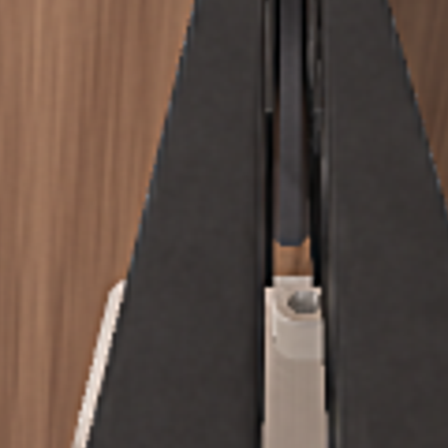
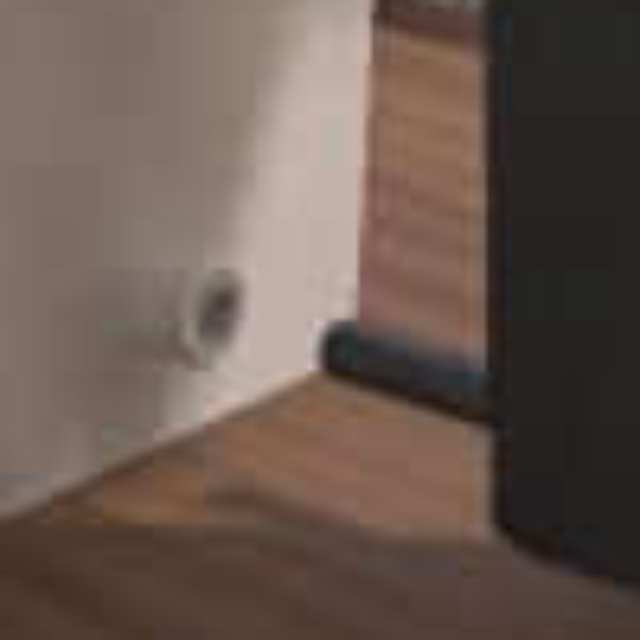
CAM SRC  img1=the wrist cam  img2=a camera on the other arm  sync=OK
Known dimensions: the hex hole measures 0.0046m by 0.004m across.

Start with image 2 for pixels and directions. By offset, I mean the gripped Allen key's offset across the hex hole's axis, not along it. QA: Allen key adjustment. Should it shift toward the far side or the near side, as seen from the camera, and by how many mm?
Near side, 1 mm
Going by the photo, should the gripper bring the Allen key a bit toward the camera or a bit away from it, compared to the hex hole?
A bit toward the camera, 1 mm.
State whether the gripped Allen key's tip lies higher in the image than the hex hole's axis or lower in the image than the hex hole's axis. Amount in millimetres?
0 mm
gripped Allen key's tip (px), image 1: (290, 237)
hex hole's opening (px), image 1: (305, 302)
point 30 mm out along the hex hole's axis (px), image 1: (295, 70)
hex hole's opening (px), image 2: (217, 316)
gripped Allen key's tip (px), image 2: (333, 345)
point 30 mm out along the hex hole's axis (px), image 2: (586, 431)
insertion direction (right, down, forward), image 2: [-0.72, -0.27, 0.64]
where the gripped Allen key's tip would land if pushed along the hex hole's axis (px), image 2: (229, 313)
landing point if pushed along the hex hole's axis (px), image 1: (293, 301)
